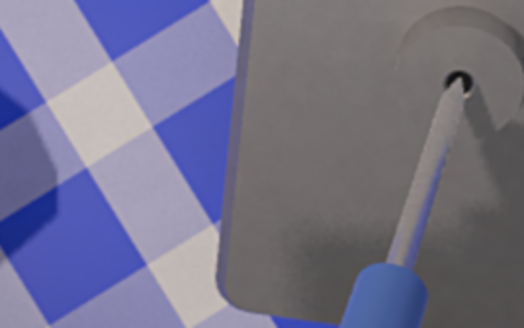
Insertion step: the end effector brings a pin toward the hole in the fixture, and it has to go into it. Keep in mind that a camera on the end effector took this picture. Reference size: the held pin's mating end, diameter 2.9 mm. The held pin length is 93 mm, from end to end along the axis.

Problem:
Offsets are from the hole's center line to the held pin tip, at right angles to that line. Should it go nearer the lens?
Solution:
No
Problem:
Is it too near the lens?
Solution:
Yes
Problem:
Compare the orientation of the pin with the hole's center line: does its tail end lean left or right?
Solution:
Left
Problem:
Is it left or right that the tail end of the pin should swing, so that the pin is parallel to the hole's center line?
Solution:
Right
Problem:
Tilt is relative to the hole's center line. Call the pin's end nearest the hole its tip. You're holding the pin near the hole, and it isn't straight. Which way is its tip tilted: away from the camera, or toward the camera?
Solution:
toward
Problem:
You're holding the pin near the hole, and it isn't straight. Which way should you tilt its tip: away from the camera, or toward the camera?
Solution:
away
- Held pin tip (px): [459, 78]
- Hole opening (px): [459, 84]
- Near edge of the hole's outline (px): [460, 72]
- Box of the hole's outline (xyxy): [446, 72, 472, 96]
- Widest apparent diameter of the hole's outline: 27 px
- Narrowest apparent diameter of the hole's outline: 23 px
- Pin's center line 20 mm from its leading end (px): [425, 186]
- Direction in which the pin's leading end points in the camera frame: [0.21, -0.48, 0.85]
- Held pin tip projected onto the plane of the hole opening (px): [460, 74]
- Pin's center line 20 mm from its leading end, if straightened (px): [455, 169]
